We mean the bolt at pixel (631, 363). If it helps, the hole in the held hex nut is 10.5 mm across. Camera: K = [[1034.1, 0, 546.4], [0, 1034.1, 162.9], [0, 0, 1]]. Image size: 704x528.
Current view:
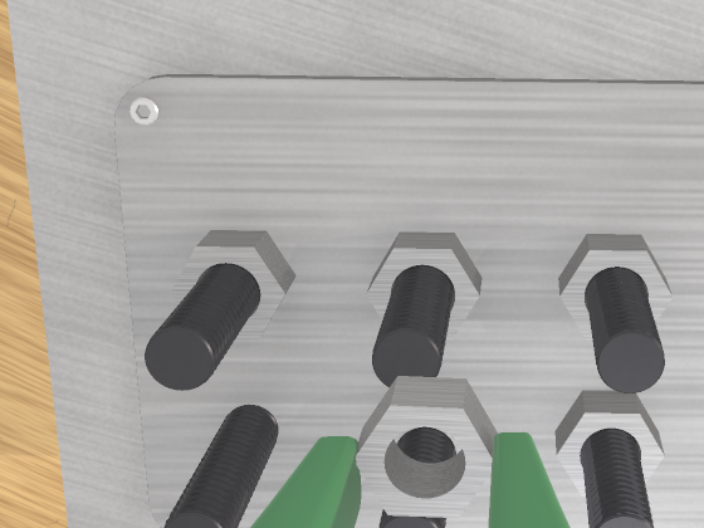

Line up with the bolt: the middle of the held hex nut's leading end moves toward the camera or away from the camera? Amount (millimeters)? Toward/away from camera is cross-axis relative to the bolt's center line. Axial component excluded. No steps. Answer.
Toward, 7.2 mm

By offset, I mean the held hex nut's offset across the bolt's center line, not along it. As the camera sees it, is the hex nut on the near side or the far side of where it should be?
the far side

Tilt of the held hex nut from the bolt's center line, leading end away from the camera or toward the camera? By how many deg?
0 degrees
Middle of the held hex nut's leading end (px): (430, 429)
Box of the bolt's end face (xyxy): [597, 332, 664, 394]
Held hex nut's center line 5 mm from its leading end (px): (427, 448)
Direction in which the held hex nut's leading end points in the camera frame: [-0.02, -0.26, 0.96]
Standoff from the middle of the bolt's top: 4.6 mm
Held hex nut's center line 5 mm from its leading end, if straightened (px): (427, 448)
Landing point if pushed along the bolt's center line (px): (433, 412)
